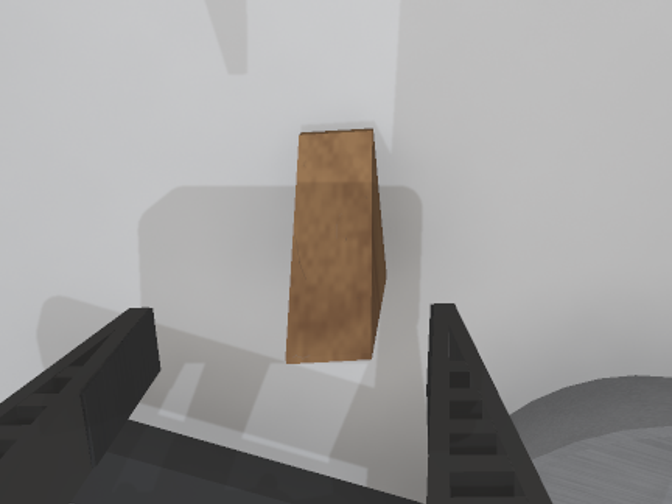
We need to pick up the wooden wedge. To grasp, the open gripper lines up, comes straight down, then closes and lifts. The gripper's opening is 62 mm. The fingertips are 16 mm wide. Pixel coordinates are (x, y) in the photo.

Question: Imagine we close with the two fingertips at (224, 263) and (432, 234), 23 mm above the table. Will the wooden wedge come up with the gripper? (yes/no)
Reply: yes
